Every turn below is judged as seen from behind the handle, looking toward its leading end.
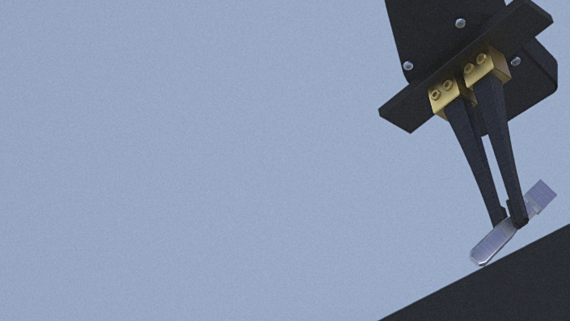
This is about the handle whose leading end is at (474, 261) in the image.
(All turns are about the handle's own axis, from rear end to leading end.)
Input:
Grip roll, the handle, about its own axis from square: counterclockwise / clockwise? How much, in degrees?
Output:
10° clockwise

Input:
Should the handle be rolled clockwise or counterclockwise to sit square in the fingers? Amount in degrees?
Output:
10° counterclockwise
